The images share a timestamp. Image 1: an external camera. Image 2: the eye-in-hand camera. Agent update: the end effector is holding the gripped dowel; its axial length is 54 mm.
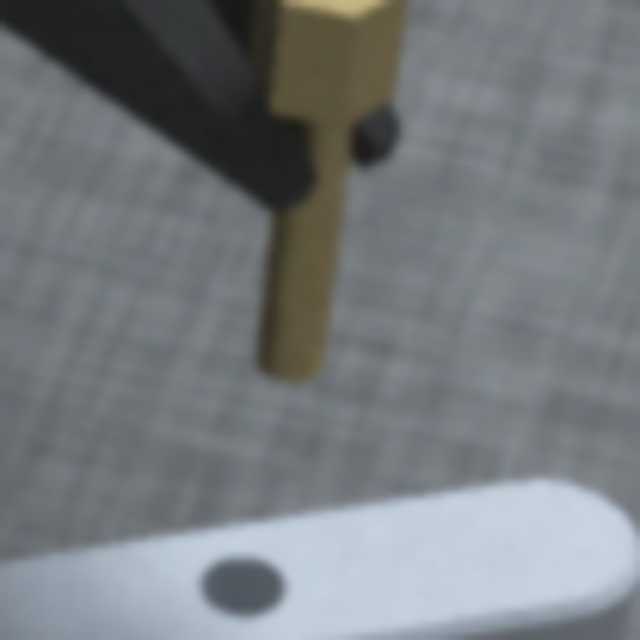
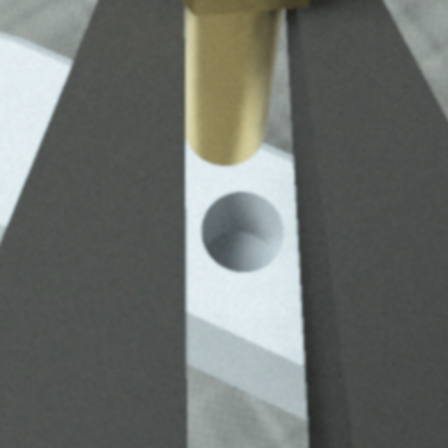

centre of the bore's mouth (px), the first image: (243, 586)
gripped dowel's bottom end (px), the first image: (289, 364)
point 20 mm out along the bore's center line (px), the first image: (258, 452)
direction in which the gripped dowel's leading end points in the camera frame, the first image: [-0.15, 0.83, 0.53]
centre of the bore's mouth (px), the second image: (242, 231)
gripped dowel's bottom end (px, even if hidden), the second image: (224, 130)
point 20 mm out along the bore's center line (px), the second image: (249, 172)
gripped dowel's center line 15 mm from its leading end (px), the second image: (229, 67)
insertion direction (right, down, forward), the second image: [0.00, 0.50, 0.86]
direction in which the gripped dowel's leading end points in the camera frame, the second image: [0.00, 0.50, 0.86]
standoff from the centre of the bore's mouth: 3.14 cm
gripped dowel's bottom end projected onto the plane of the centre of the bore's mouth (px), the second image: (217, 229)
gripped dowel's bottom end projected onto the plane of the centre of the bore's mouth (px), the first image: (264, 576)
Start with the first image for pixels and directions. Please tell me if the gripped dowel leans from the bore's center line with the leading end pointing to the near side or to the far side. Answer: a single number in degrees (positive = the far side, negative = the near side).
0
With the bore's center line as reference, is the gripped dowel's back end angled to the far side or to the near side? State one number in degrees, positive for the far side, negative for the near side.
0
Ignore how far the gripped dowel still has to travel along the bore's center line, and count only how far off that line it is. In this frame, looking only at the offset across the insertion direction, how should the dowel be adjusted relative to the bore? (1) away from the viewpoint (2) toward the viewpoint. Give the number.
2
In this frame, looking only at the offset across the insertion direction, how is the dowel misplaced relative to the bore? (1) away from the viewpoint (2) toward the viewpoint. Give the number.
1
